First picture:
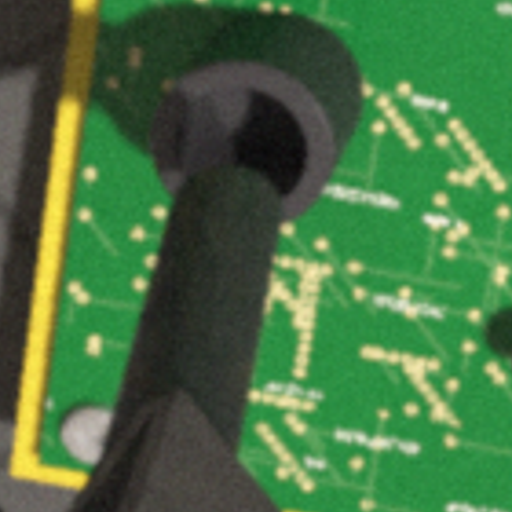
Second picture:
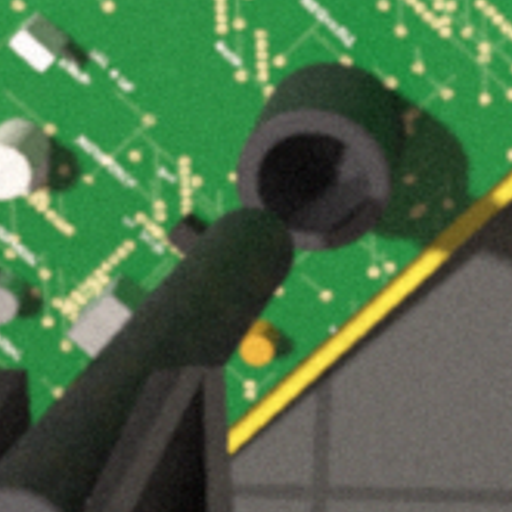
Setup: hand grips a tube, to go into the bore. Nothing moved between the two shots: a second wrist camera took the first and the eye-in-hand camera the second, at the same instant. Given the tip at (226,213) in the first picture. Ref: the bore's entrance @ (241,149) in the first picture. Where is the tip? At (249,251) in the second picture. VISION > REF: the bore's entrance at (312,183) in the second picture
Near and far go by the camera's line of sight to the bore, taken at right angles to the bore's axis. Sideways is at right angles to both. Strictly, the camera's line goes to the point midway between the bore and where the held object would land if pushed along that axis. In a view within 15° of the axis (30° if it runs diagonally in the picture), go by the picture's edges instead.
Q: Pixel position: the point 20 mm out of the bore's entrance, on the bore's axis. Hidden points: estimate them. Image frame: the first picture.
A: (180,245)
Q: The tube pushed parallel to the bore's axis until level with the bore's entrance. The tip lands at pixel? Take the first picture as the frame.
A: (274,135)
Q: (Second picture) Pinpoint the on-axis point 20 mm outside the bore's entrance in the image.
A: (277,271)
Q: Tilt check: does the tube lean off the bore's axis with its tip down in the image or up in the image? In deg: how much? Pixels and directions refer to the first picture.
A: Up, 6.4 degrees
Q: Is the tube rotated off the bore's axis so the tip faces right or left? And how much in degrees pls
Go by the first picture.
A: Left, 7.0 degrees
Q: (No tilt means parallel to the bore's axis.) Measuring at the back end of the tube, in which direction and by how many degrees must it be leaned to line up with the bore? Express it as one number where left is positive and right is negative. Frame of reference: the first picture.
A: +7.0°
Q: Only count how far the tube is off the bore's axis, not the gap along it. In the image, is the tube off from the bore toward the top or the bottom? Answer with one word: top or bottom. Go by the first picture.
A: top
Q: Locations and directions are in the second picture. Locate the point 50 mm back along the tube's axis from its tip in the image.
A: (81,464)
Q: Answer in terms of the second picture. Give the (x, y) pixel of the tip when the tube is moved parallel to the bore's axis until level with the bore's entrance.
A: (281,178)
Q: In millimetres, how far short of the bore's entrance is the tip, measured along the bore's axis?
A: 16.8 mm
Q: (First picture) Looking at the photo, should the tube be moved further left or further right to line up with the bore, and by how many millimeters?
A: Further left, 3.1 mm
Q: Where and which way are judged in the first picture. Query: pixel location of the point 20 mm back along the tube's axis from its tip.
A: (194,351)
